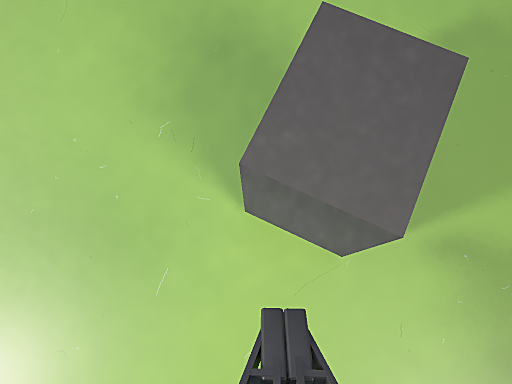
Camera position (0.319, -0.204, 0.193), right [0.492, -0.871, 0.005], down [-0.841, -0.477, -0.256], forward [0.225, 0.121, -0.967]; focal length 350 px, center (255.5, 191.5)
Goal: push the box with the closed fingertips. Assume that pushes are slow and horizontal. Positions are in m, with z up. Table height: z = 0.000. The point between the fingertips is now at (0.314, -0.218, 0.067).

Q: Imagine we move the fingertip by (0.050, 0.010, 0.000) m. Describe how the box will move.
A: It slides along with almost no turn.

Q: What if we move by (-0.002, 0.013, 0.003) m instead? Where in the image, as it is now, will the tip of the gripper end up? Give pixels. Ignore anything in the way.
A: (246, 301)

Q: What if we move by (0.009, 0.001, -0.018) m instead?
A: (288, 291)

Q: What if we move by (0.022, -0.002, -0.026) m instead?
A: (307, 266)

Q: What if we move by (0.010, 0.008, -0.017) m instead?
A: (273, 279)
